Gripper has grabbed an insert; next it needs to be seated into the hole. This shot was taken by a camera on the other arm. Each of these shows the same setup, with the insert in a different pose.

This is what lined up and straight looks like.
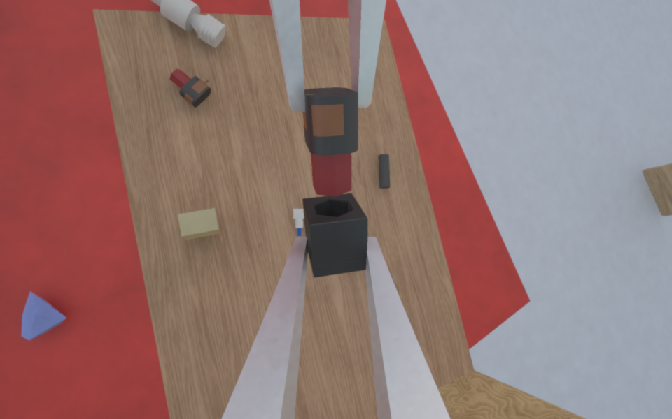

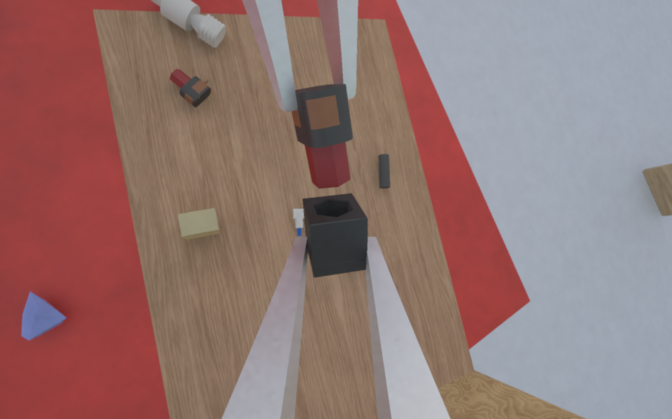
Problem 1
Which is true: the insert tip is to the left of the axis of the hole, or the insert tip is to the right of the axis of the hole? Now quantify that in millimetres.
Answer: 0.3 mm left
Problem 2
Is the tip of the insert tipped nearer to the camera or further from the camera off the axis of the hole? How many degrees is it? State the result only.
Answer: 2° nearer
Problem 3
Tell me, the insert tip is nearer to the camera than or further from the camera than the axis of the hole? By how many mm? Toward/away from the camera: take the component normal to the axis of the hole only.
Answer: 6.0 mm further
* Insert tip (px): [331, 181]
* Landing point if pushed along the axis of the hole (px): [332, 201]

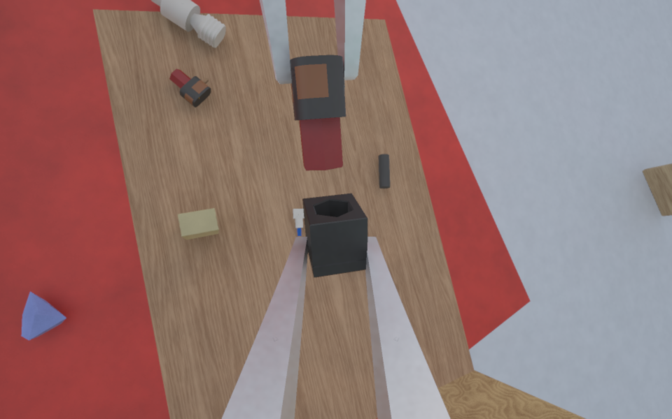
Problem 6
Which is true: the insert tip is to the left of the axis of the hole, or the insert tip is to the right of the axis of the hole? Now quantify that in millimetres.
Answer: 3.5 mm left
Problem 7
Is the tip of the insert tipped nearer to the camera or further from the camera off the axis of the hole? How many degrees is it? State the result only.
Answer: 11° nearer
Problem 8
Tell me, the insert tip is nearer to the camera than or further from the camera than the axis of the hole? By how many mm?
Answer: 1.8 mm nearer
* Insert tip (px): [322, 167]
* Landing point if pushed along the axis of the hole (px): [325, 209]

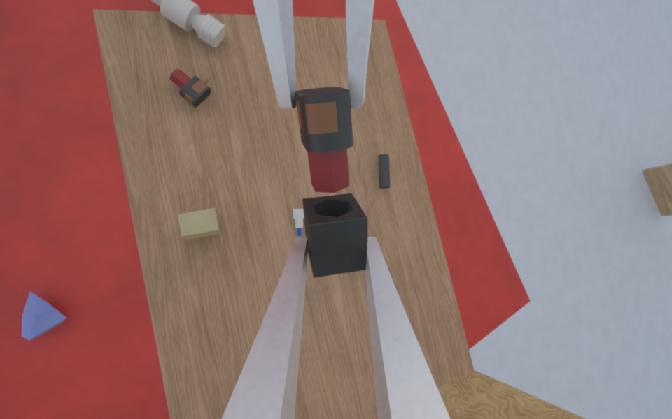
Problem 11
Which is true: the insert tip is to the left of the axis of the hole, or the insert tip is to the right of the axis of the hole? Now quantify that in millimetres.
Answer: 0.8 mm left
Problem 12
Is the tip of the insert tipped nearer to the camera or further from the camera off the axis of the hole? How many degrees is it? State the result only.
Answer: 1° nearer
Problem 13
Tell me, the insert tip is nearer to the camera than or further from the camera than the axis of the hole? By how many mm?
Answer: 3.7 mm further
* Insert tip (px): [330, 185]
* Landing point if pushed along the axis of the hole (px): [330, 203]
